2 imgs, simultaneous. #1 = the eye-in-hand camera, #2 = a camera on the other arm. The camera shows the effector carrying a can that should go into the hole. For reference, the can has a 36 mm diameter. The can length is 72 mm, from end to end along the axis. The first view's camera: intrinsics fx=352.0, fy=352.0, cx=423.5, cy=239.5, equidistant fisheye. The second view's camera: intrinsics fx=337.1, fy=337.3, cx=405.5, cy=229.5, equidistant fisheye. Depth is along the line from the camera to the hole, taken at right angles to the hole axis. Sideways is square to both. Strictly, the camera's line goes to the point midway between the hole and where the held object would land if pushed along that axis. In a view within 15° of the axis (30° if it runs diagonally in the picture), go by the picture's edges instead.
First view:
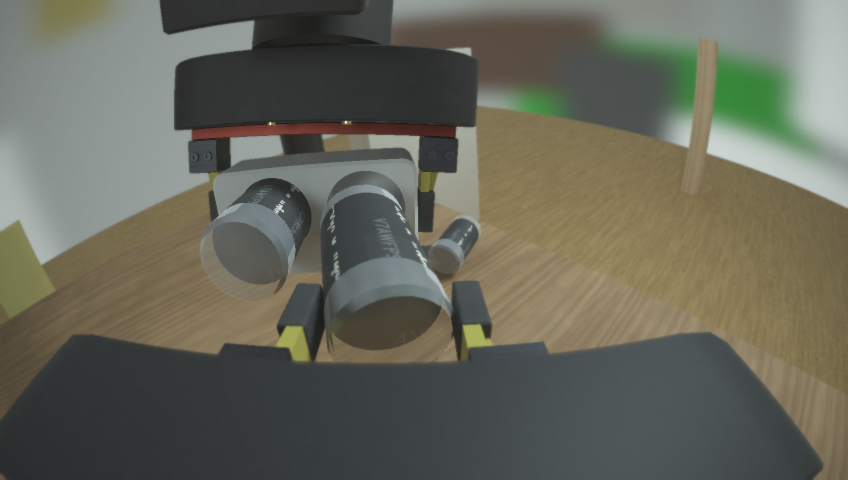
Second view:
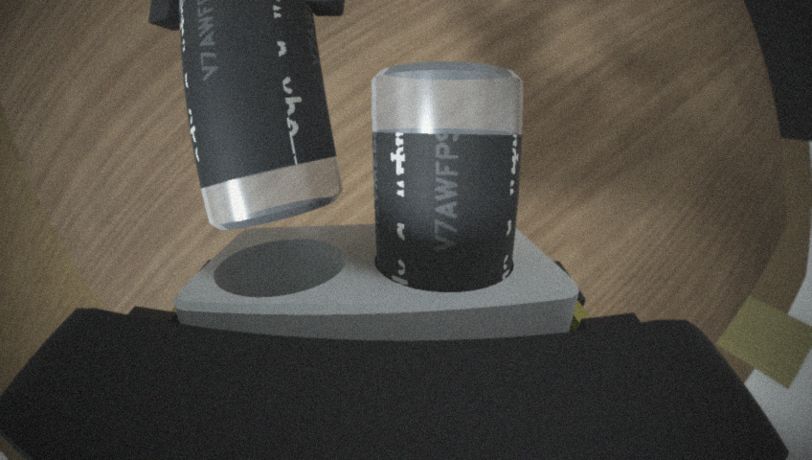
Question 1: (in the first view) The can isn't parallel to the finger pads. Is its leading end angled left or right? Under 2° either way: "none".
left

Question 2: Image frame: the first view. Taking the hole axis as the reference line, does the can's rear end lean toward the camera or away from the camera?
away

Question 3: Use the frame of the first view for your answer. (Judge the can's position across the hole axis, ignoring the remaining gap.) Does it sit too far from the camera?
Yes.

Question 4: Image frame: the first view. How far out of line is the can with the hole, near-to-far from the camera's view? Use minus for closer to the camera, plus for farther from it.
+0.9 mm

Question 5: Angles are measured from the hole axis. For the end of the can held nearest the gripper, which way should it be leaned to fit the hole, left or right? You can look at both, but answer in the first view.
left

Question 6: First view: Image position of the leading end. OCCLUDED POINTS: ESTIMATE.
(361, 222)

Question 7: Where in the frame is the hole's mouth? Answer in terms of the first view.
(365, 209)

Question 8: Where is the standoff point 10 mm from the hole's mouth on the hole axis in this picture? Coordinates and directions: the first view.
(364, 217)

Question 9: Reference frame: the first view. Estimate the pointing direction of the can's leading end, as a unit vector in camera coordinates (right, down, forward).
[-0.27, -0.49, 0.83]

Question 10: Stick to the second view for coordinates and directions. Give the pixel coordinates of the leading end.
(277, 211)

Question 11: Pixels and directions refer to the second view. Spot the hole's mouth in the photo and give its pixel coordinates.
(279, 263)

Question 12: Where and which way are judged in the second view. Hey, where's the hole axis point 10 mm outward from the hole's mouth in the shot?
(274, 228)

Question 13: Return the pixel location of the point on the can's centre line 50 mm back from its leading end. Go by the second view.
(247, 29)

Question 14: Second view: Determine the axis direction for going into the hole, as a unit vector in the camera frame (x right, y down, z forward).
[0.01, 0.95, 0.32]

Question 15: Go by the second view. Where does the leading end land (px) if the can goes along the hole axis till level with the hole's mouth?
(284, 262)

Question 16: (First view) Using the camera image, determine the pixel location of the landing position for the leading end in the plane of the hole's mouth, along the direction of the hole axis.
(363, 210)
